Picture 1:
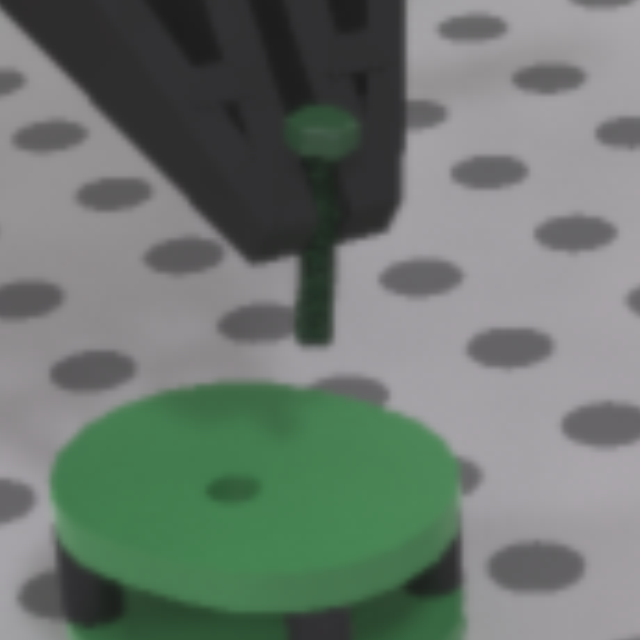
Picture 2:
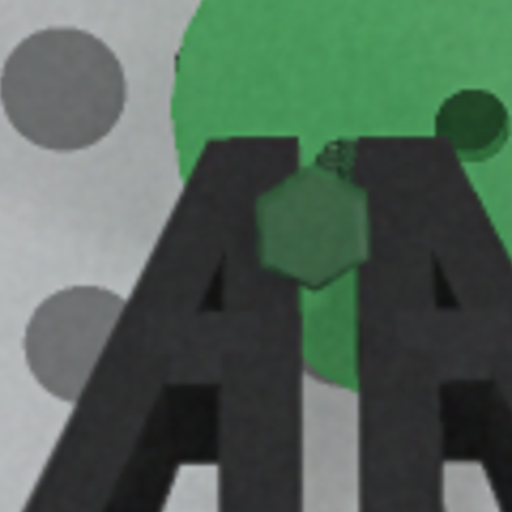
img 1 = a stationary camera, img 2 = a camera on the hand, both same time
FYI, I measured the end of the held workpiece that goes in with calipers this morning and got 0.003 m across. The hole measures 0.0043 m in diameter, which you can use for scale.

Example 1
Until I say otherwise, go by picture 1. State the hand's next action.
Tilt the held workpiece's back end 5.7° left, pivoting on its leading end. Move the held workpiece 6.9 mm left and 2.7 mm toward the camera. Then guide it straight in.
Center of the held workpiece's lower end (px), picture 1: (313, 340)
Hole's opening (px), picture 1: (234, 489)
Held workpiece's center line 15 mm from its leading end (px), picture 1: (321, 156)
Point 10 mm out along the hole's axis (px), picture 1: (224, 373)
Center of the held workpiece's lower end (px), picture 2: (345, 165)
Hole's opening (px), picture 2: (472, 125)
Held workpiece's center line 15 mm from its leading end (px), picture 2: (317, 219)
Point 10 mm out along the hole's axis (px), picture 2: (486, 159)
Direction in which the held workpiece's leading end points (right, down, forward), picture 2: [0.08, -0.12, 0.99]
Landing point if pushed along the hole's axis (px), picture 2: (343, 128)
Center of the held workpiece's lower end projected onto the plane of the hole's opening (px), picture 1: (322, 464)
